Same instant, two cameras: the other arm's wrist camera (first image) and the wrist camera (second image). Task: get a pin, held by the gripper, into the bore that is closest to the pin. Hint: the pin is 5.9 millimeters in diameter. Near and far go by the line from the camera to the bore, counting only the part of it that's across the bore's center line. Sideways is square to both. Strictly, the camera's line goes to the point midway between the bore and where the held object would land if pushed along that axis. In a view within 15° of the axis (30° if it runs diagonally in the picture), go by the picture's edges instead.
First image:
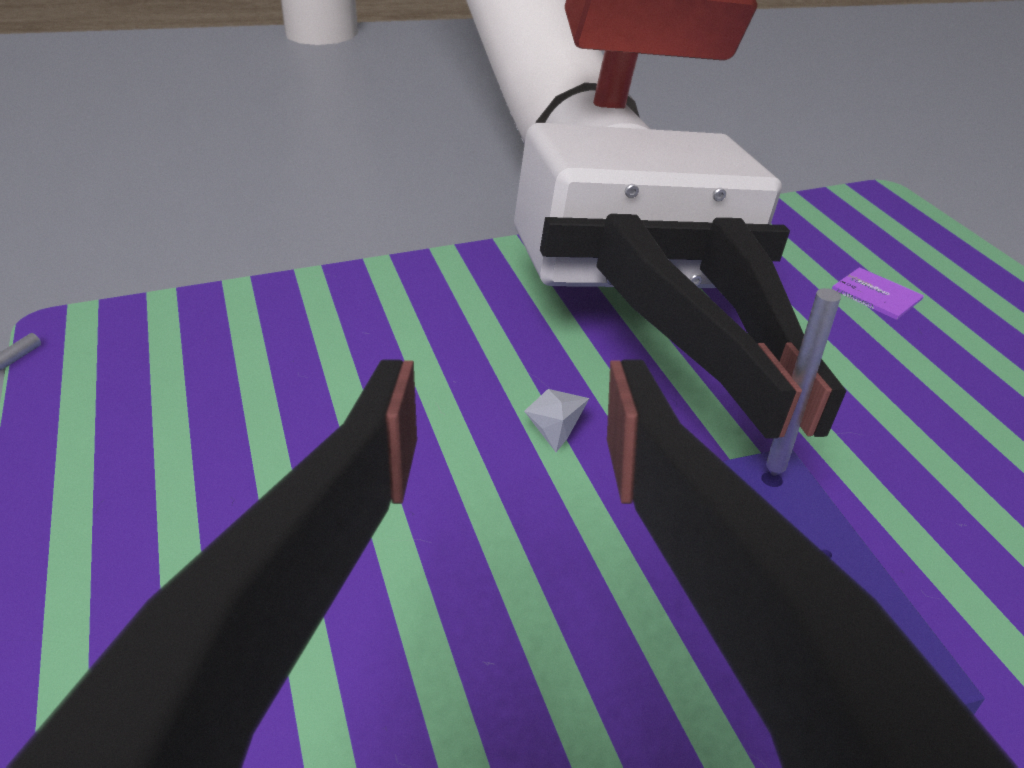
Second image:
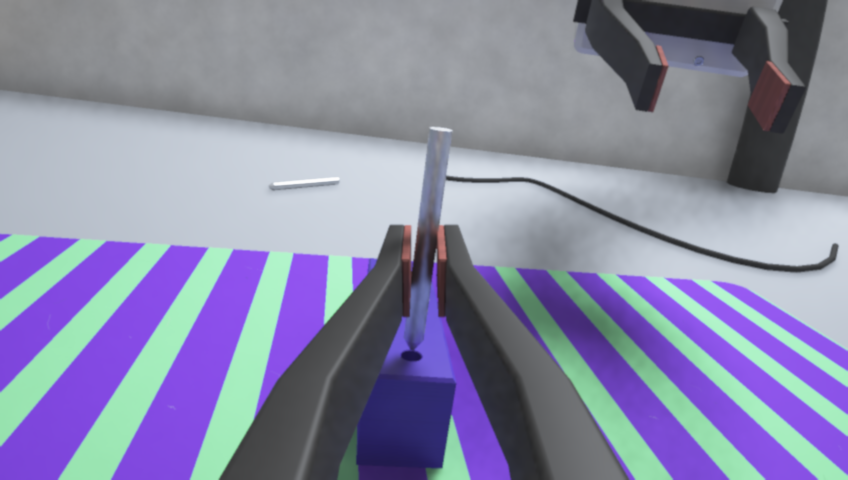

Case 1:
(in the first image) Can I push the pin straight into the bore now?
Yes. It's lined up and straight, so slide it straight in.
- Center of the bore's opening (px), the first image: (772, 478)
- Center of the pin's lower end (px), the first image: (773, 474)
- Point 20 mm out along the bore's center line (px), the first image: (787, 429)
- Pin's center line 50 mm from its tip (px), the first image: (815, 338)
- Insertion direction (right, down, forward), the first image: [-0.02, 0.77, 0.63]
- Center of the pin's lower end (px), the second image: (412, 348)
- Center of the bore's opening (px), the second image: (411, 355)
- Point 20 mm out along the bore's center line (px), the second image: (419, 293)
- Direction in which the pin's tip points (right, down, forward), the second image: [-0.12, 0.94, 0.31]
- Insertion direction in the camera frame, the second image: [-0.12, 0.94, 0.32]
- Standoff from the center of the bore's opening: 2.1 mm
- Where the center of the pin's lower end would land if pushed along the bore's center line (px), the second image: (411, 355)
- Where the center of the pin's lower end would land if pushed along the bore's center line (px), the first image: (772, 479)
